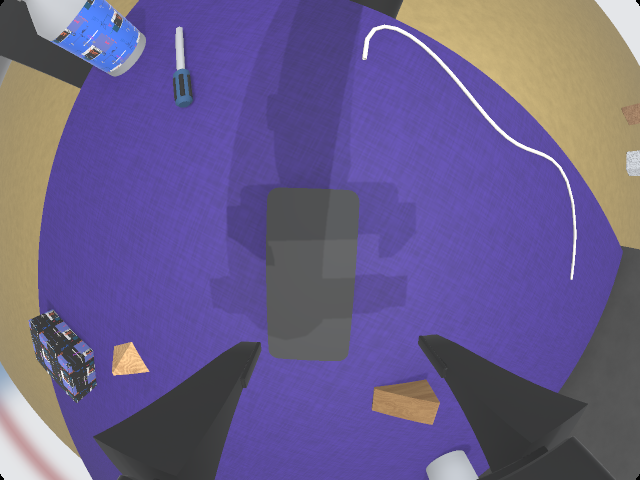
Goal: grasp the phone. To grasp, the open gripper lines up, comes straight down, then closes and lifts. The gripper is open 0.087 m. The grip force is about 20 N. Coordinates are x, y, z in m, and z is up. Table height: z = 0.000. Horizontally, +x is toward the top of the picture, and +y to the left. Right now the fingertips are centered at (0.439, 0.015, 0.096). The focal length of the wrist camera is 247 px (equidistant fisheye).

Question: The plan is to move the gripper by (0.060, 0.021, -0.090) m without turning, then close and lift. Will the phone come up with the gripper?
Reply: Yes

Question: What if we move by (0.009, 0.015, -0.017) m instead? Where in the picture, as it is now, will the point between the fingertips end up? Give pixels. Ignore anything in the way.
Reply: (314, 318)

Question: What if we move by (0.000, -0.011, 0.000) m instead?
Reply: (362, 345)

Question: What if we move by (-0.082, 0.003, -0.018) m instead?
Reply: (331, 420)

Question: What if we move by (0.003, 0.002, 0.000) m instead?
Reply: (338, 342)

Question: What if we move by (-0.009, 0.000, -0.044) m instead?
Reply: (336, 324)

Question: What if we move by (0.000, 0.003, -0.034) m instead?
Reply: (333, 319)

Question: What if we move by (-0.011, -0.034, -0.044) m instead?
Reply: (381, 325)

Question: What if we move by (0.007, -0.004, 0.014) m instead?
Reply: (352, 348)
